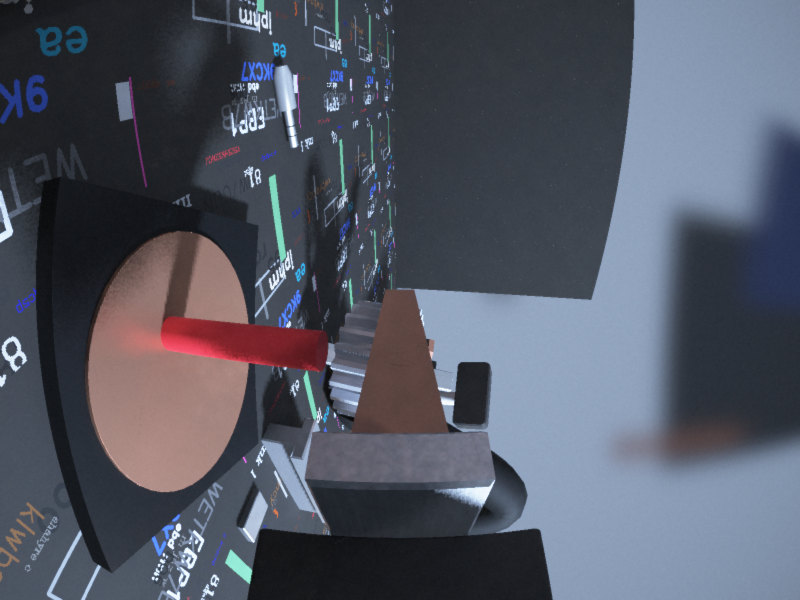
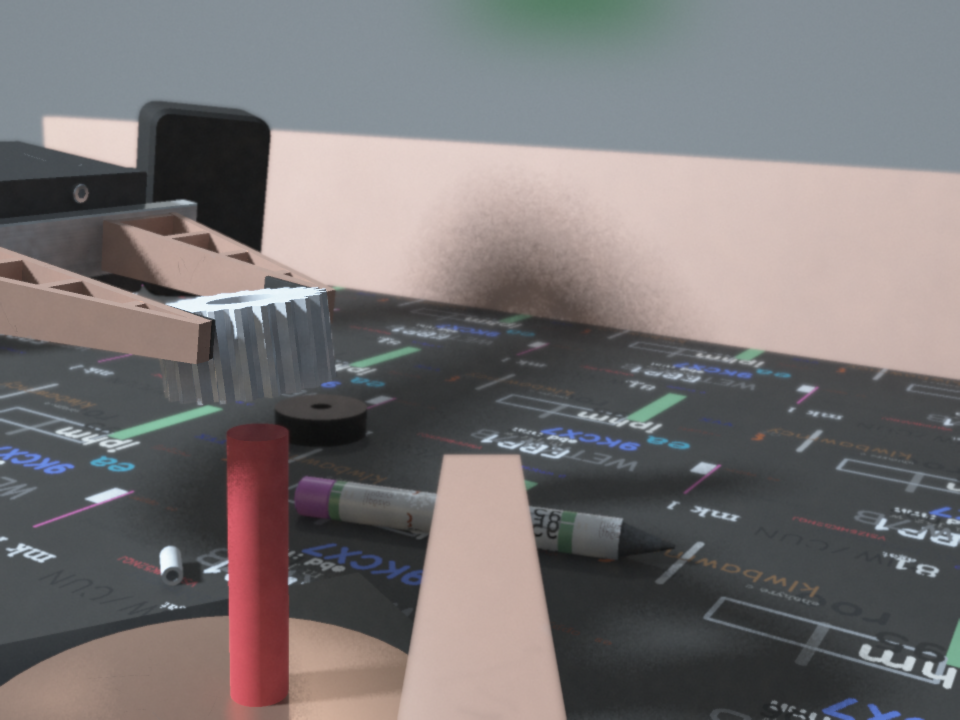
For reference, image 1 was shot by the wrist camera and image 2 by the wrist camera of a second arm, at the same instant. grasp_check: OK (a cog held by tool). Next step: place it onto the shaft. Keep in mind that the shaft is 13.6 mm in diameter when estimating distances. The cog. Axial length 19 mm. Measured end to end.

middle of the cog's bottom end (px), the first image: (352, 357)
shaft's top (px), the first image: (322, 351)
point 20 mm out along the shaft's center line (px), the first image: (381, 356)
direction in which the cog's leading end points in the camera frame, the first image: [-0.97, -0.15, 0.21]
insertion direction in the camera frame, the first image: [-0.99, -0.06, 0.11]
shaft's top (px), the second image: (257, 432)
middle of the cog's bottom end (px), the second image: (252, 384)
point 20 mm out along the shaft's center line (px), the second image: (257, 345)
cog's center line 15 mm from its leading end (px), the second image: (243, 318)
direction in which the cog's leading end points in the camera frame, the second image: [0.09, 0.98, 0.19]
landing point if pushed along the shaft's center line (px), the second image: (252, 431)
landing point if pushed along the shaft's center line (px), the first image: (321, 354)

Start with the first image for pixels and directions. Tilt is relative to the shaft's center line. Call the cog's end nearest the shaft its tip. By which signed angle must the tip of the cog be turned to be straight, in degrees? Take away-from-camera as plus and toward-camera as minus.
-5.2°

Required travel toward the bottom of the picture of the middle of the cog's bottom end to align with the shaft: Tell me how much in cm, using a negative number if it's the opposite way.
-0.10

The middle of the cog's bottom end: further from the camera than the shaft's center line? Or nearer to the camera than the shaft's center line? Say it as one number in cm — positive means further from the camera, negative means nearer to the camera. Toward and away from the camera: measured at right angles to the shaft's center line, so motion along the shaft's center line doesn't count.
-0.09

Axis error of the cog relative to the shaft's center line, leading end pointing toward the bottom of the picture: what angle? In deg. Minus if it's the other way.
-6.4
